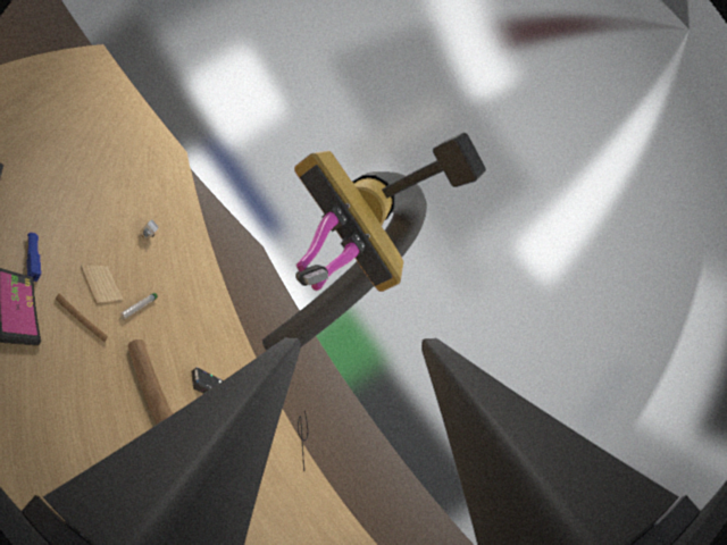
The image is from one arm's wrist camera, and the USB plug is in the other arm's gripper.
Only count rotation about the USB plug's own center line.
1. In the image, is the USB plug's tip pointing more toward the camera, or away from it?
toward

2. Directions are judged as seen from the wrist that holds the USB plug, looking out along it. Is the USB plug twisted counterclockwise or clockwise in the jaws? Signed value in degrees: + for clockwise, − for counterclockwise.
-18

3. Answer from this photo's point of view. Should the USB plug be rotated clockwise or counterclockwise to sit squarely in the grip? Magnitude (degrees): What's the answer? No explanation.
18° counterclockwise
